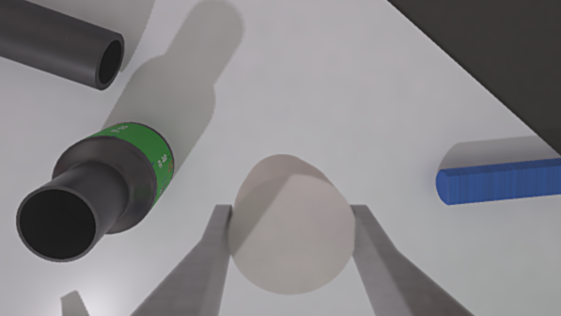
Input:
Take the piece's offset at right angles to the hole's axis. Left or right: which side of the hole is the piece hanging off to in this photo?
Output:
right
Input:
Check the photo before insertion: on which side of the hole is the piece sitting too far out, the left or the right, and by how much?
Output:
The right, 79.7 mm
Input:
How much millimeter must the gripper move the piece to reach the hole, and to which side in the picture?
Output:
79.7 mm to the left
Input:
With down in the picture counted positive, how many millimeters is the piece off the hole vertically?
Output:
-20.8 mm
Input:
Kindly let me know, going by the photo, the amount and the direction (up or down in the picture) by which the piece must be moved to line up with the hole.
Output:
Down, 20.8 mm
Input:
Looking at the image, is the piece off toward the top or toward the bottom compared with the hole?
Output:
It's off toward the top of the image.
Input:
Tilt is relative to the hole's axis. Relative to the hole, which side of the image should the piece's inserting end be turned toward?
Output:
Right
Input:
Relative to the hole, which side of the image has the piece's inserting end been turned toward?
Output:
Left
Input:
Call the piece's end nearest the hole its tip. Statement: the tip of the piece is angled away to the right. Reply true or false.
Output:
false
